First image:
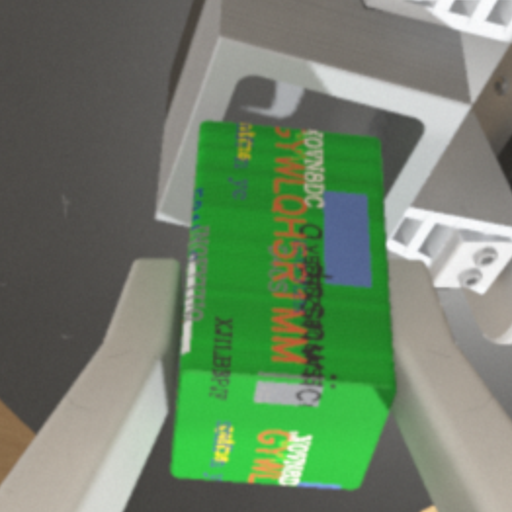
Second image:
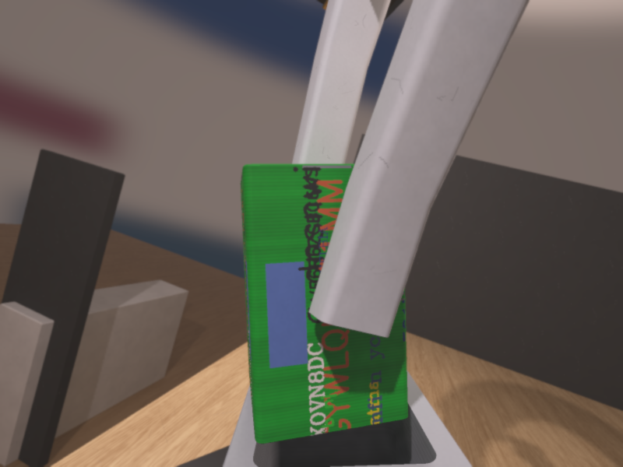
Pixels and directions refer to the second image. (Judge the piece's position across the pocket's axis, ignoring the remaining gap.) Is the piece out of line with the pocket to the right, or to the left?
left
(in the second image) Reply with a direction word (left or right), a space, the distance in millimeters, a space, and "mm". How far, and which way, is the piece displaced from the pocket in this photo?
left 4.6 mm
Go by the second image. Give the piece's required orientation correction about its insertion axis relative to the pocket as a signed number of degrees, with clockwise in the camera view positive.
11°
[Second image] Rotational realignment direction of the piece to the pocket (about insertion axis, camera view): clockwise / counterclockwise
clockwise
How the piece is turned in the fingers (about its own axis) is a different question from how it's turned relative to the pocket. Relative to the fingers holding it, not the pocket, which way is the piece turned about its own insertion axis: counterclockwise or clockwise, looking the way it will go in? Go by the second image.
Clockwise
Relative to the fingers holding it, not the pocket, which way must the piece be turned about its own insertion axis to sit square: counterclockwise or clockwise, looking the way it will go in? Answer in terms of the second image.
Counterclockwise
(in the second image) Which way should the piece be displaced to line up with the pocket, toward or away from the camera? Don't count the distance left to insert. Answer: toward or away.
toward
